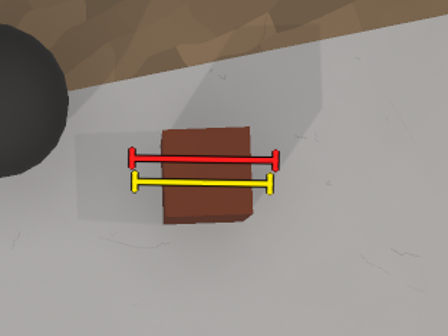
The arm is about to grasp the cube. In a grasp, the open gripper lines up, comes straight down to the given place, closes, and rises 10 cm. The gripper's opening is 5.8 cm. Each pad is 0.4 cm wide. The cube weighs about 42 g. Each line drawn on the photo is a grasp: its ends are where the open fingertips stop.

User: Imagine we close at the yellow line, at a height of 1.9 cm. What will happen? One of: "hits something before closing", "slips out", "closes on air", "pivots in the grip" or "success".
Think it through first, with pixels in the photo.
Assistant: Open fingertips: (134, 181) and (270, 183)
Way in: clear.
The fingers overlap it by 1.7 cm from their tips.
Width at the pads: 3.5 cm
Once gripped, the pads press on it head-on.
Weight: about 42 g
Center of mass: (204, 178), 0.2 cm horizontally from the middle of where it's gripped
The pads can hold that.
Answer: success
